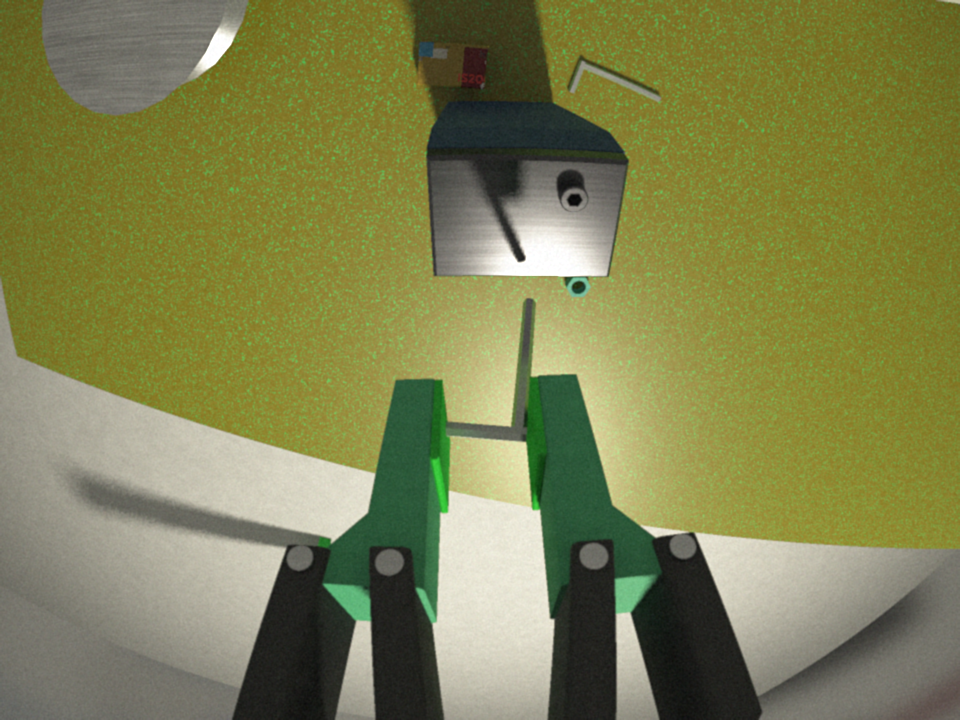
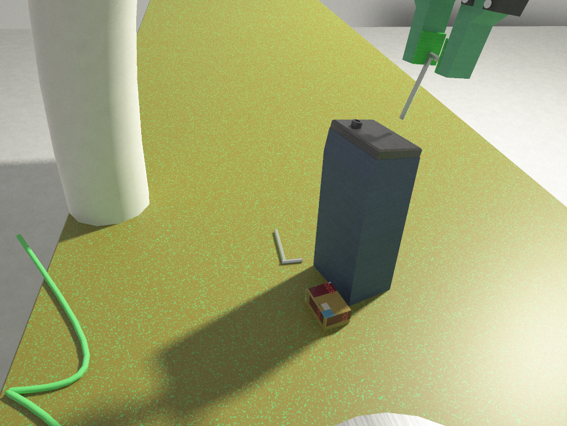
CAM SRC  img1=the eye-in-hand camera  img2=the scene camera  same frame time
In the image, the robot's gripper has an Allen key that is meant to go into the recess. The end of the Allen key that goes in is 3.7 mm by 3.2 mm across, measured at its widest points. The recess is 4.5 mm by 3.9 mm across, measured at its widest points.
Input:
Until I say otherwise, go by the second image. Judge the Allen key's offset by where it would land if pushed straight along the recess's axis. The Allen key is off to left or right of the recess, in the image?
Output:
Right
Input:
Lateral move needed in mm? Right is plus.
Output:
-28 mm
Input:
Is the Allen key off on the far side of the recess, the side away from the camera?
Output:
Yes
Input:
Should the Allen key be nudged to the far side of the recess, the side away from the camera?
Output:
No
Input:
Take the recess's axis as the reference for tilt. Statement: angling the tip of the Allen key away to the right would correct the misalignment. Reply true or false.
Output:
true
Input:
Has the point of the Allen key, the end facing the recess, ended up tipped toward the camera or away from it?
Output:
Away from it
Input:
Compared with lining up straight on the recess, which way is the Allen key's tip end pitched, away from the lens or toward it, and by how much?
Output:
Away from the lens, 4°
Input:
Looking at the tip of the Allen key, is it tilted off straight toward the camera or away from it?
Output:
Away
